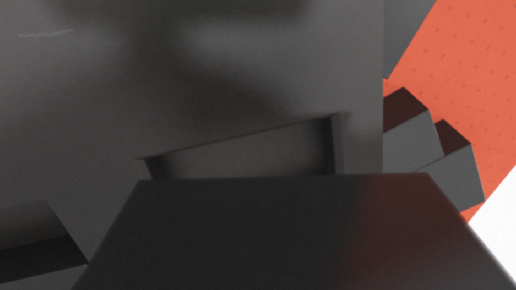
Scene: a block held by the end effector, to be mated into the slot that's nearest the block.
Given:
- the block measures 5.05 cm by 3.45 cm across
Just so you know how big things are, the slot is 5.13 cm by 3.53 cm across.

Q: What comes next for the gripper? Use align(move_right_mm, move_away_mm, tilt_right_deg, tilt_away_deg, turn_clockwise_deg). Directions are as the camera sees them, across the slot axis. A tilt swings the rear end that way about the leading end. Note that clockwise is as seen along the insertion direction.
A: align(-4.4, 11.9, 7, 9, -9)
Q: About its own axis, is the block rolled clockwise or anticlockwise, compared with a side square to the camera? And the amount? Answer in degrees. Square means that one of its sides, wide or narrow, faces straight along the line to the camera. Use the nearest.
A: Clockwise, 2°
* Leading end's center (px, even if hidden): (281, 250)
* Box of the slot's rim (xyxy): [142, 120, 340, 251]
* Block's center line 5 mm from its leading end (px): (283, 268)
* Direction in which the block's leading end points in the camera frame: [0.02, -0.42, 0.91]
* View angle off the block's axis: 42°
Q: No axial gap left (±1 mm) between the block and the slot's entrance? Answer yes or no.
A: No
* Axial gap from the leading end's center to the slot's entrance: 32.6 mm
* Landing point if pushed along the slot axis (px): (259, 155)
